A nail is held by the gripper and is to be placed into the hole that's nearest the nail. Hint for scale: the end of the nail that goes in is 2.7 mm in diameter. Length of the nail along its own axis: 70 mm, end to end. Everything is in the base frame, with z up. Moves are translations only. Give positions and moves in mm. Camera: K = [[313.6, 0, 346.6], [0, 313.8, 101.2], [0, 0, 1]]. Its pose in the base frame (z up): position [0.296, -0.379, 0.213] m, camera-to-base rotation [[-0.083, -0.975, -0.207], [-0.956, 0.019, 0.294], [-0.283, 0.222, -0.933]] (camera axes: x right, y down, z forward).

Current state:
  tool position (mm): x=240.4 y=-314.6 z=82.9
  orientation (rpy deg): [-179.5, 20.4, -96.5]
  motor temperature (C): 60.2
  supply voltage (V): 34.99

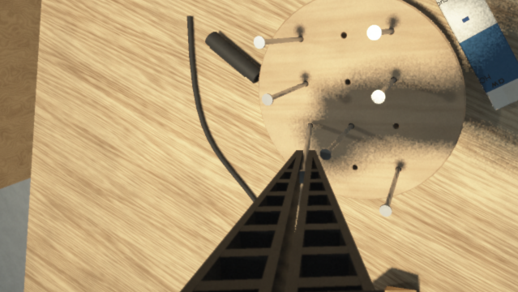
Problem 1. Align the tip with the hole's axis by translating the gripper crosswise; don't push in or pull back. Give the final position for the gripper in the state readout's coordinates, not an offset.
x=238.3 y=-313.4 z=82.9
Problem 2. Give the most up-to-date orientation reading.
[-179.5, 20.4, -96.5]
